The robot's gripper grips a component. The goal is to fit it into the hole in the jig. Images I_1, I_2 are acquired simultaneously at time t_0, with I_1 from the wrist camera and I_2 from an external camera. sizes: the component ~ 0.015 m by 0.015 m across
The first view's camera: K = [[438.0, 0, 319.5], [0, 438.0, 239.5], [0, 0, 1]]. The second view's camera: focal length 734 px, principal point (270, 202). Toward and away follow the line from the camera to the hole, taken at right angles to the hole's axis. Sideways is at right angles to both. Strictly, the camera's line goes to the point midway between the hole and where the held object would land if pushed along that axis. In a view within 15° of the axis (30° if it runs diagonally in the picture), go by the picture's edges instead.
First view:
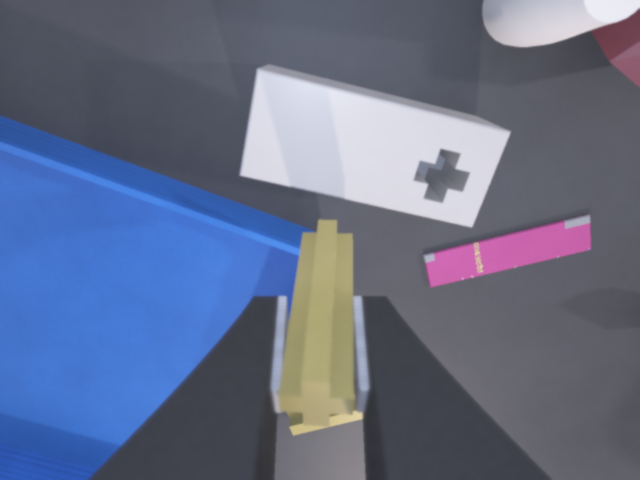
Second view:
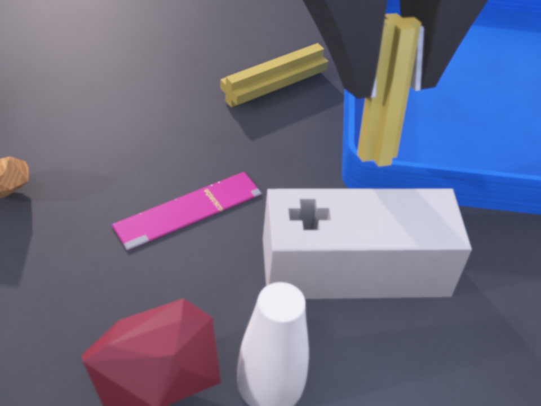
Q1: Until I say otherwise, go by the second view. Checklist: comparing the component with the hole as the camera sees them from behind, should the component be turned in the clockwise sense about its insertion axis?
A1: Yes

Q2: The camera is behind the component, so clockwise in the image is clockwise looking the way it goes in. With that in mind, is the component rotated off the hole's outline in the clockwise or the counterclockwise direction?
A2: It's rotated off in the counterclockwise direction.

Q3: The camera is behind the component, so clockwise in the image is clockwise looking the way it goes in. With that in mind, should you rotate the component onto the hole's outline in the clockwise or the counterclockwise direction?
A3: Rotate it in the clockwise direction.

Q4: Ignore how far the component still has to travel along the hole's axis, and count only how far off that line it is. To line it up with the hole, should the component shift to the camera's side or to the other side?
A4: the camera's side

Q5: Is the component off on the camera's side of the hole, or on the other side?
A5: the other side

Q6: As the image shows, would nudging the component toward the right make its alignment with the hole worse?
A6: Yes

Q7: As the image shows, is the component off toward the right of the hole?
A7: Yes

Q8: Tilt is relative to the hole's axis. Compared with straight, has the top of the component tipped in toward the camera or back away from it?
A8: It has tipped 12 degrees back away from the camera.

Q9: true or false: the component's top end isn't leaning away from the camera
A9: false

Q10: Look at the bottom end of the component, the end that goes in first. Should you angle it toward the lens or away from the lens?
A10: away

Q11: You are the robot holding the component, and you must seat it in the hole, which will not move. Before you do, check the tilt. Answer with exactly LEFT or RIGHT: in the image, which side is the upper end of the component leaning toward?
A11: LEFT

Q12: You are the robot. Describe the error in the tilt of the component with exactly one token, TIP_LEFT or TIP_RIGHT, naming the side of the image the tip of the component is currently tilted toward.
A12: TIP_RIGHT

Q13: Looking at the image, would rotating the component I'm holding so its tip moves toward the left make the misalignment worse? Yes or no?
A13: No
